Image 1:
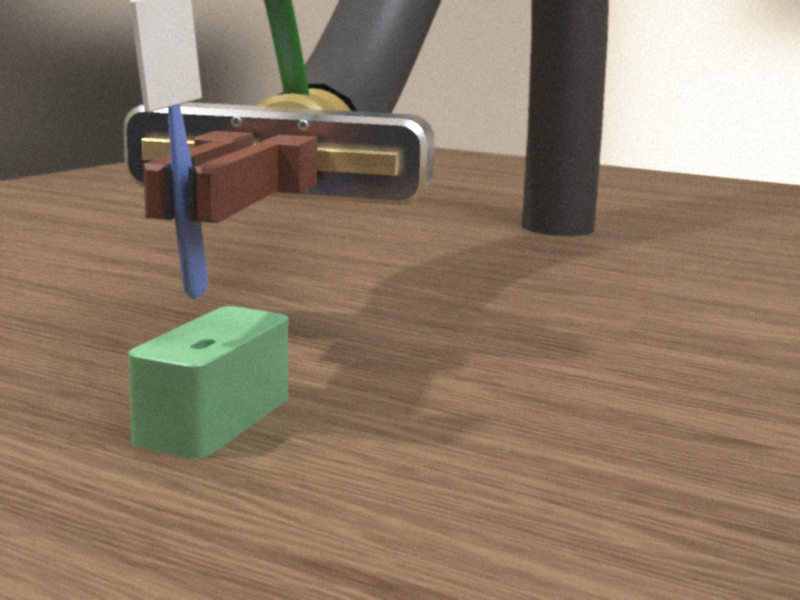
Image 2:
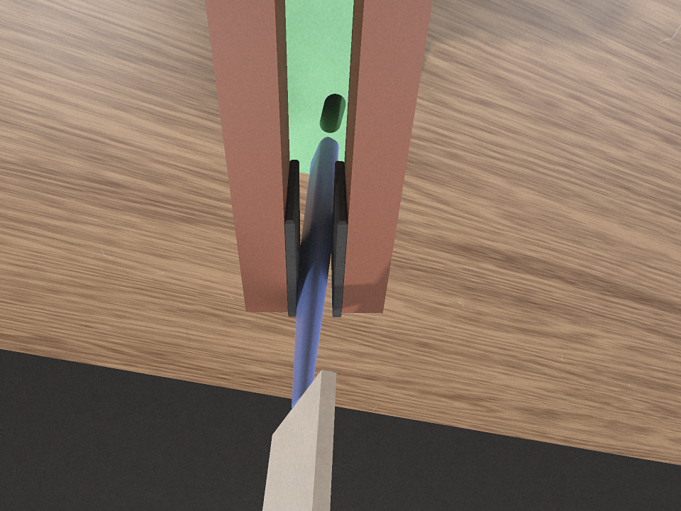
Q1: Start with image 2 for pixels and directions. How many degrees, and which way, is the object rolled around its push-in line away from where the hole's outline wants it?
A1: 7° clockwise.
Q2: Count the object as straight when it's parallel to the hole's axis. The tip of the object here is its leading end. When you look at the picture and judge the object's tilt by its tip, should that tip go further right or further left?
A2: The tip should go further left.
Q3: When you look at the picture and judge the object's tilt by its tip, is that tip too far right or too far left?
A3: The tip is too far right.
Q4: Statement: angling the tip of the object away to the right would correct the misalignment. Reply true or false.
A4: false
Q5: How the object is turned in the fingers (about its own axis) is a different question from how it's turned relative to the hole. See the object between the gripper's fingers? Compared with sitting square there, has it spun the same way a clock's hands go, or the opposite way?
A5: It has spun the same way as a clock's hands, by 18°.
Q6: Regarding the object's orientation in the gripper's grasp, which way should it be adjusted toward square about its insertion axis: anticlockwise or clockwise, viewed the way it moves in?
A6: Anticlockwise
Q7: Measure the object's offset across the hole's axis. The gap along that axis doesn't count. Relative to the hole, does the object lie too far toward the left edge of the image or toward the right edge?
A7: It lies too far toward the left edge.
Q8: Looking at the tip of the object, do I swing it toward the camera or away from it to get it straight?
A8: Away
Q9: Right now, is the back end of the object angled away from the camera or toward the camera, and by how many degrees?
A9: Away from the camera, 6 degrees
